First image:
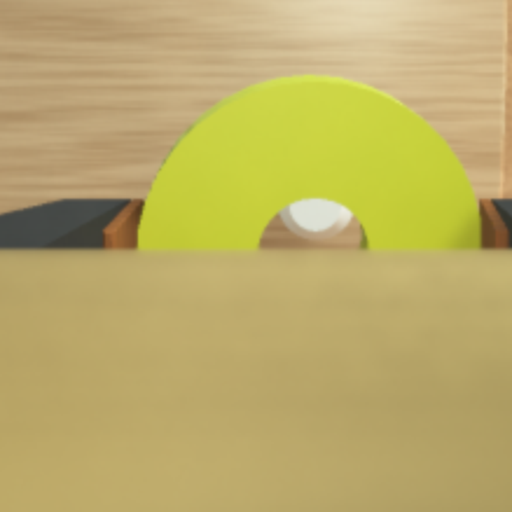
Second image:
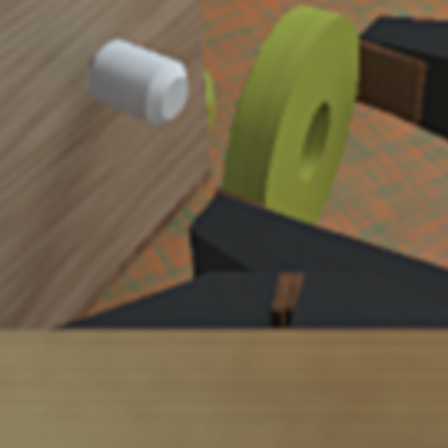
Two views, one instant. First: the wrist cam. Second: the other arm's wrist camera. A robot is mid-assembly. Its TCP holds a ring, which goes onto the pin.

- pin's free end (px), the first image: x=315, y=206
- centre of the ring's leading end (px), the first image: x=309, y=236
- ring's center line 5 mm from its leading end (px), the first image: x=312, y=247
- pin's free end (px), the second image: x=175, y=97
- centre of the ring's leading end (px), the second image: x=275, y=130
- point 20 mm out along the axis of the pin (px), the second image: x=274, y=136
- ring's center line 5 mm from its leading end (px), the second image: x=303, y=138
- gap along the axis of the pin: 20 mm
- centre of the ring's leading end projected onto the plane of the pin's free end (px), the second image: x=175, y=91
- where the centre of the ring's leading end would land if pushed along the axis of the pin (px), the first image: x=315, y=197

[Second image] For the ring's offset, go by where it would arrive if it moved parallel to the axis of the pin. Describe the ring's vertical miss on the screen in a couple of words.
Too far up

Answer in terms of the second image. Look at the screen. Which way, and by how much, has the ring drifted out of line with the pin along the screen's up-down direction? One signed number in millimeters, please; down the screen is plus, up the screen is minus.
-1 mm

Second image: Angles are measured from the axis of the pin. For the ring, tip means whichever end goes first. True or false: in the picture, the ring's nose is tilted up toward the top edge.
False

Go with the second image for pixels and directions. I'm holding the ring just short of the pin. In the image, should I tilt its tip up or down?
Up

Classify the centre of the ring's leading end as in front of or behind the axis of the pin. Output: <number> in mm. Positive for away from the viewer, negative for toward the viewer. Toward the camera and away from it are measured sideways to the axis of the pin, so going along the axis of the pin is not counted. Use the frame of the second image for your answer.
-1

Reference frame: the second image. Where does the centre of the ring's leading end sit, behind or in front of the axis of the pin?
in front

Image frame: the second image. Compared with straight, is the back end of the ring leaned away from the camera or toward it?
Away from the camera
